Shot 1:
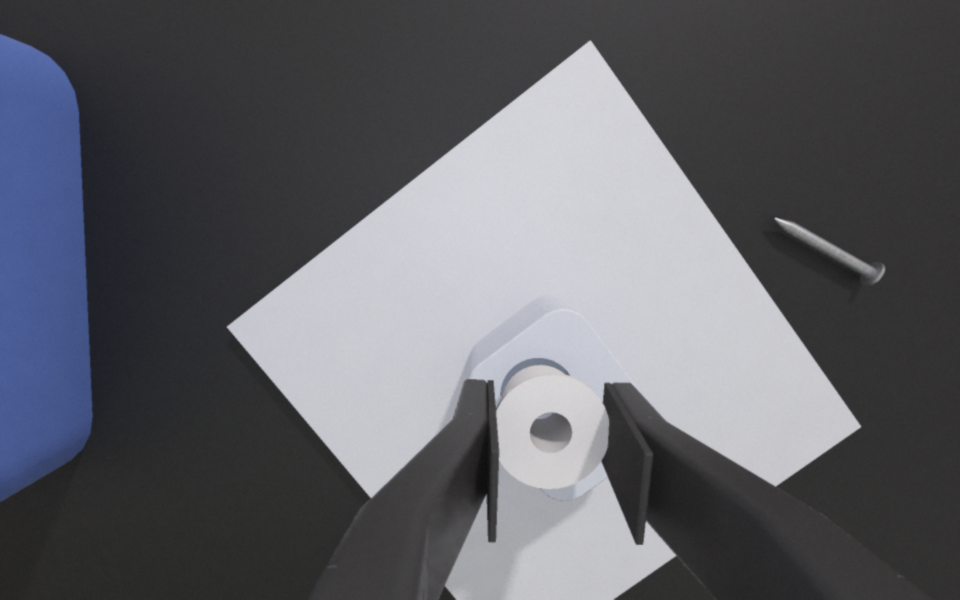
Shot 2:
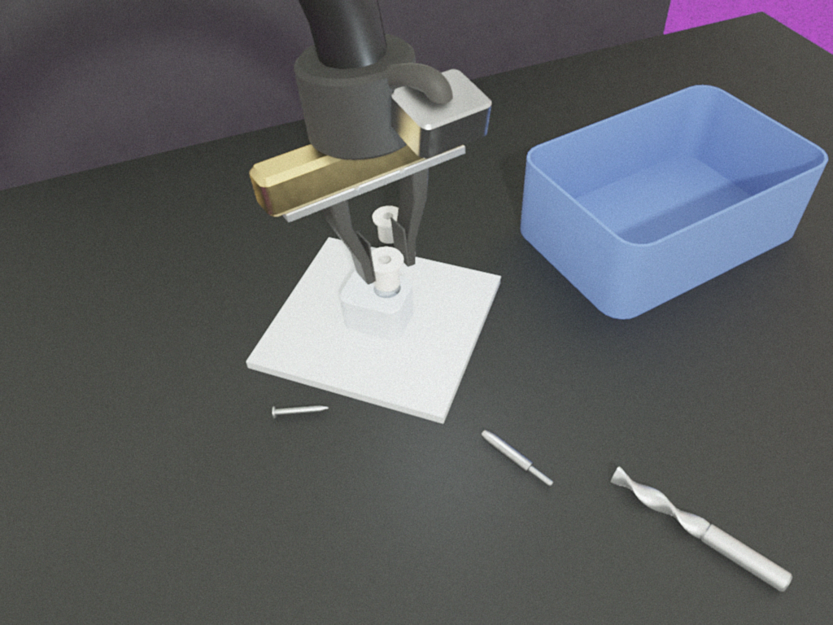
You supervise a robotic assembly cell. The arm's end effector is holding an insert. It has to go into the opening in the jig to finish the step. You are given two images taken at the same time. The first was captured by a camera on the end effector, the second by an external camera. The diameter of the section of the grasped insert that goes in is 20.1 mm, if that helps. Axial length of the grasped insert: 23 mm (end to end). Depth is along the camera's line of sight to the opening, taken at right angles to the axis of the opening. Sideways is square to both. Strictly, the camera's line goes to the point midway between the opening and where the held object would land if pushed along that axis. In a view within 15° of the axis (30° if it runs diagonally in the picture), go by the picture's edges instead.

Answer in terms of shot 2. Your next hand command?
It's lined up and straight, so slide it straight in.
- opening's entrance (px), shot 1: (537, 394)
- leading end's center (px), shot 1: (539, 401)
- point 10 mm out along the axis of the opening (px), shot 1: (541, 405)
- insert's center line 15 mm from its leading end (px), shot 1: (546, 420)
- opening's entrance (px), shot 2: (387, 288)
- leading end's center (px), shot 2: (387, 282)
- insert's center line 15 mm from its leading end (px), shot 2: (385, 267)
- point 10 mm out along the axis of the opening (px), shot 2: (386, 279)
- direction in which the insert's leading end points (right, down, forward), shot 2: [0.03, 0.67, 0.74]
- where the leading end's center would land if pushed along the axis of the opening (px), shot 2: (387, 288)
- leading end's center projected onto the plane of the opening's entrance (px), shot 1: (536, 394)
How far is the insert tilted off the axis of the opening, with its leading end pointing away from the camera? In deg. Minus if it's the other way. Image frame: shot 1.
+0.2
